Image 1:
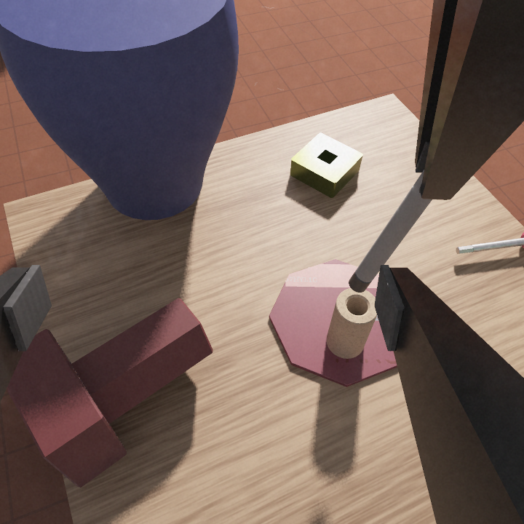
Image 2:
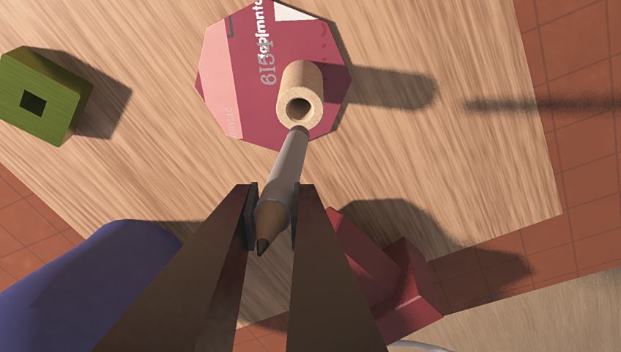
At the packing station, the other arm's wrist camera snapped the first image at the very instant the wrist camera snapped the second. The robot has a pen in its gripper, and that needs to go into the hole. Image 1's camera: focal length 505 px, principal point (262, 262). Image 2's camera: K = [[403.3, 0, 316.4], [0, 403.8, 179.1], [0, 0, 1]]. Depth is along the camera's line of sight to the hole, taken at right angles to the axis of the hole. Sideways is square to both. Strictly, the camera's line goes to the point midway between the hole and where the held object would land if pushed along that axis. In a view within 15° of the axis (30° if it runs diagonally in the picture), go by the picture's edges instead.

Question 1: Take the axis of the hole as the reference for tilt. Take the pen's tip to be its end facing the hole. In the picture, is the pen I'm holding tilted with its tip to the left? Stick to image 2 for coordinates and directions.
No
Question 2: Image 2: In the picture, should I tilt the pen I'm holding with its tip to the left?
Yes
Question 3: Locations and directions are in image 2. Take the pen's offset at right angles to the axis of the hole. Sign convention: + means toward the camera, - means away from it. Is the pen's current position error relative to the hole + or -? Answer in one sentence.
The error is -.
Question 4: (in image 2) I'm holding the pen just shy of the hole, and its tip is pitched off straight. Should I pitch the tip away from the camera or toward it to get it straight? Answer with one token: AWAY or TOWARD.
TOWARD
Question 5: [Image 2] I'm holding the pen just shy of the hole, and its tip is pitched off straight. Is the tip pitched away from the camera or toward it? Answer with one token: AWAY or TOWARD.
AWAY
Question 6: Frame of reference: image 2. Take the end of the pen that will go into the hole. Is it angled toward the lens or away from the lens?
Away from the lens
